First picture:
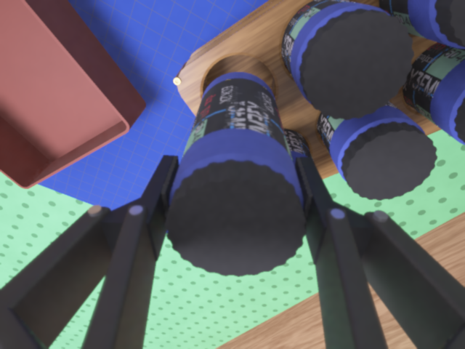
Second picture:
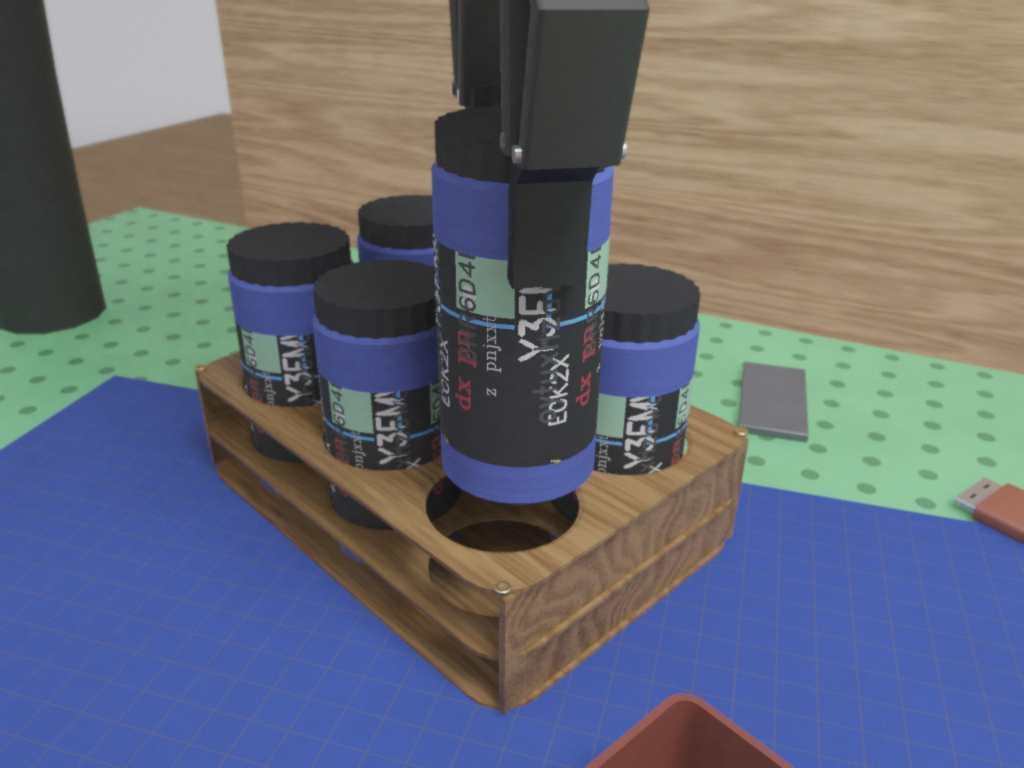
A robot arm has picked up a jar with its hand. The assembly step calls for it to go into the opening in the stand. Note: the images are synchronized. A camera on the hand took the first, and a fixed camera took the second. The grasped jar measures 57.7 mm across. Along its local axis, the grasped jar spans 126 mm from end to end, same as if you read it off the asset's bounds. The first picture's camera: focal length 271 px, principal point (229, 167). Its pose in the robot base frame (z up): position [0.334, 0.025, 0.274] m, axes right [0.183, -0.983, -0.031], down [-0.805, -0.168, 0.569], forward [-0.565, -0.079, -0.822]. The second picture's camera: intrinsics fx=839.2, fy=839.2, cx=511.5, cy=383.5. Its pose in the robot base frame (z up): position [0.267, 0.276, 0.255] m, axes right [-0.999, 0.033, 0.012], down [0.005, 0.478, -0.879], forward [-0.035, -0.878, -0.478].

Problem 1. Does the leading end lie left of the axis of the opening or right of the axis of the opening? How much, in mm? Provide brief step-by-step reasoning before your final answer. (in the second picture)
Leading end at (518, 461), opening at (502, 500)
Gap along the axis ≈ 17.8 mm
Pushed straight in, it lands at (517, 499)
Its miss has a component of 14.8 px right
Scale that way ≈ 2.56 px/mm
Offset = 14.8 / 2.56 = 5.8 mm
So: Right, 5.8 mm
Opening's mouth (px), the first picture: (239, 94)
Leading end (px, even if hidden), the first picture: (238, 109)
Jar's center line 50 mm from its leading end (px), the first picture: (237, 140)
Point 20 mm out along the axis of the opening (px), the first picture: (239, 103)
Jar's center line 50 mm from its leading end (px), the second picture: (519, 343)
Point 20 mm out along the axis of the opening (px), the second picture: (502, 457)
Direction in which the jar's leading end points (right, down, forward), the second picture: [-0.01, 0.88, 0.48]
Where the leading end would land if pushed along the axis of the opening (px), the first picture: (238, 100)
